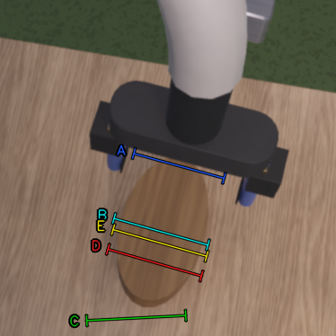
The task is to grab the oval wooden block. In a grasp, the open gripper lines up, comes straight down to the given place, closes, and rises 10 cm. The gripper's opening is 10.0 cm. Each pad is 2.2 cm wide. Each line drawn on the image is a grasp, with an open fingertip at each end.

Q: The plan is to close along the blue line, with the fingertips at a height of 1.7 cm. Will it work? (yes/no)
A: no
